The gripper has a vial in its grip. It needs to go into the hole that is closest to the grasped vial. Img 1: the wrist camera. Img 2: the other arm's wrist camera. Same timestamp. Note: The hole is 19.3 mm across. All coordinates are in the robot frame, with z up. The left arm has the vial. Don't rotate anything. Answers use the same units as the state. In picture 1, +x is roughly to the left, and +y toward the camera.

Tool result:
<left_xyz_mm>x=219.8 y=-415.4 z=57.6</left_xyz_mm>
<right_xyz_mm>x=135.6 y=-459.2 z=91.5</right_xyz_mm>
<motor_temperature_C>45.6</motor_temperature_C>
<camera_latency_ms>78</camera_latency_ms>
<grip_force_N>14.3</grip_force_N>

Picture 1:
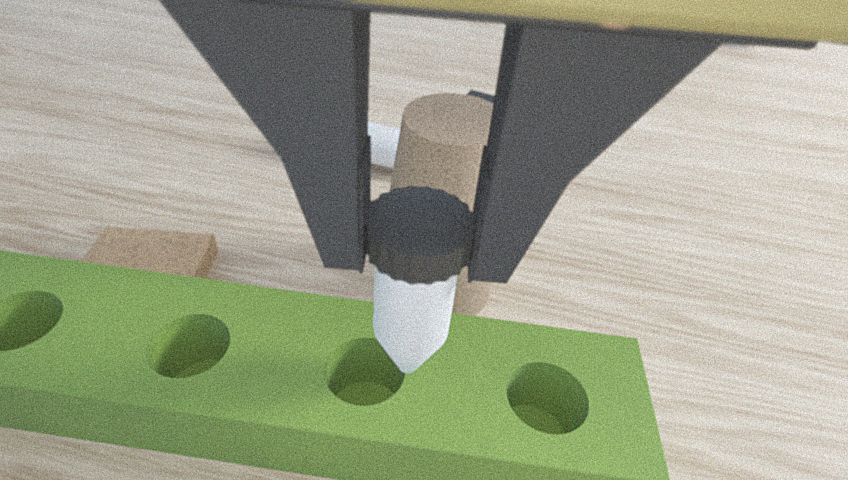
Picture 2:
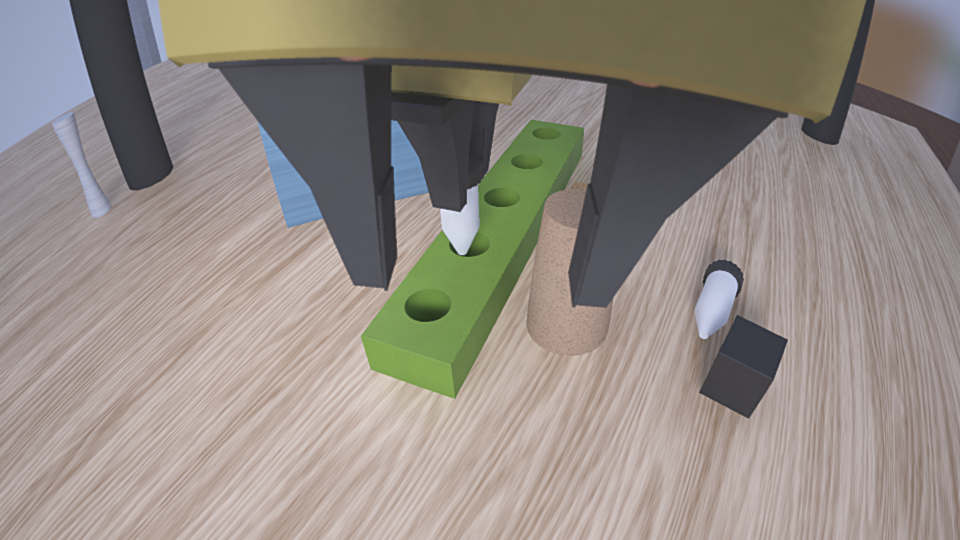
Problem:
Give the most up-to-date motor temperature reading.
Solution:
45.6 C

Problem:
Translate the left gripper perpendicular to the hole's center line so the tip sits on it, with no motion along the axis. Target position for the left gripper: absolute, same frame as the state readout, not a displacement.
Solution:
x=229.7 y=-414.5 z=57.6
